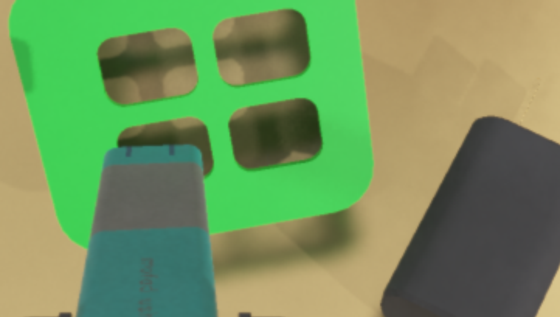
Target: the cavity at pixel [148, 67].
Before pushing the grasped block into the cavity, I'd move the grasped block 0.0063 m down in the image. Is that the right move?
No. That move goes the wrong way. Twist the grasped block 8.1° counterclockwise, as seen from its rear end. Move the grasped block 0.0063 m up in the image. Then slide it straight in.

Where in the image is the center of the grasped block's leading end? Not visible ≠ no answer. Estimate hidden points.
[154, 175]

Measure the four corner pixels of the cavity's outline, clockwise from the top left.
[92, 40], [188, 24], [201, 94], [108, 109]

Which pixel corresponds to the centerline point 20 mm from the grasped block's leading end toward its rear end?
[152, 226]

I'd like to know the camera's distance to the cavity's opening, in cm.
18.9 cm

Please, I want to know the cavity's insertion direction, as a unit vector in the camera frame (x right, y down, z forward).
[-0.12, -0.39, 0.91]

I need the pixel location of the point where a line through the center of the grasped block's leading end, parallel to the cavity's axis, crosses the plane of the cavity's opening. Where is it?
[156, 100]

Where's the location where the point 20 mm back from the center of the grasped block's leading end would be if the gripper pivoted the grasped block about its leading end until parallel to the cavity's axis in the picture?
[152, 226]
